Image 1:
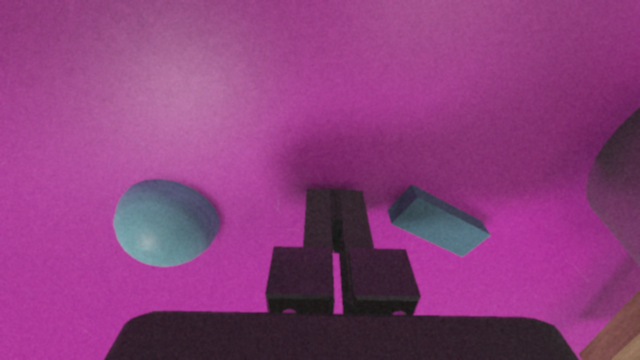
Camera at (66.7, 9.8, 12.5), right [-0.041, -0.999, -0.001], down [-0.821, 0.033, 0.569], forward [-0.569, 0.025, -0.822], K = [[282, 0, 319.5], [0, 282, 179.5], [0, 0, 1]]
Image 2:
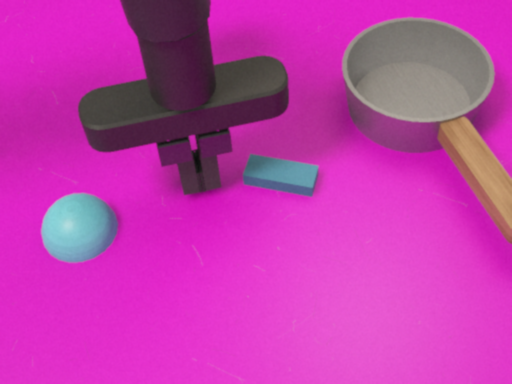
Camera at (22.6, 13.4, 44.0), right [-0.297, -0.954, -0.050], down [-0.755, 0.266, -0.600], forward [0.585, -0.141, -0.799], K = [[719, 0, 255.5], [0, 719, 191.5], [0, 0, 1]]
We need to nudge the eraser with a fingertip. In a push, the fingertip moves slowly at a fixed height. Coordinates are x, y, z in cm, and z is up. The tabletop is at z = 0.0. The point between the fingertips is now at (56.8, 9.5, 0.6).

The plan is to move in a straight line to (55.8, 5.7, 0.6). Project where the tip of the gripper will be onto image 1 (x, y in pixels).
(400, 217)

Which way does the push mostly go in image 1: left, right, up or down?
right

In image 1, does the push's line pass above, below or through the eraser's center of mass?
Through it

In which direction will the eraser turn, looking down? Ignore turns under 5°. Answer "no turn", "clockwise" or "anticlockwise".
no turn

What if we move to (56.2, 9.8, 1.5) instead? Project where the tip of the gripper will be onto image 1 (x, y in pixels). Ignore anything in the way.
(328, 224)
